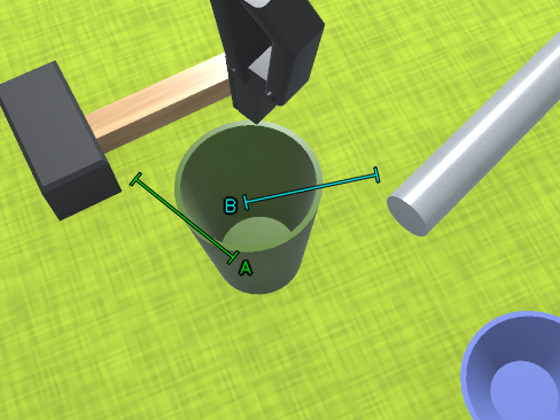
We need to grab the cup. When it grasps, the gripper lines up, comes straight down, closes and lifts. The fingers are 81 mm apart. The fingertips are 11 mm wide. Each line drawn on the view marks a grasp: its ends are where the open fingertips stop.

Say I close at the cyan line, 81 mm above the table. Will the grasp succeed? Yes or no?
Yes
